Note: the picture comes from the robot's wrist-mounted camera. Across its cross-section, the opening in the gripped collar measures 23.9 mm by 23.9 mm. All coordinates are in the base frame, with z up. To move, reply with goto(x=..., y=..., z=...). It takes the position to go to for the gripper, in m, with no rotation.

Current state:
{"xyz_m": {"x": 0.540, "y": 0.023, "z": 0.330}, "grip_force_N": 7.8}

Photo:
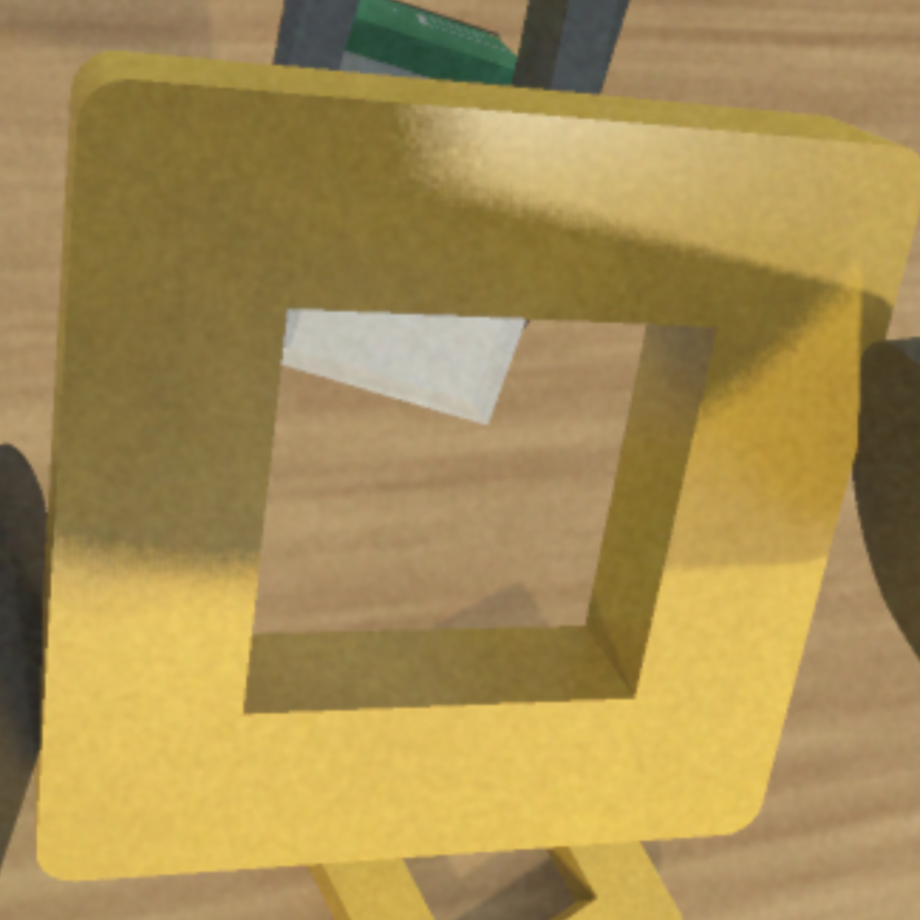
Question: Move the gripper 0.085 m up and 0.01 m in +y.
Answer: goto(x=0.540, y=0.033, z=0.415)
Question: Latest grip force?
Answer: 7.8 N
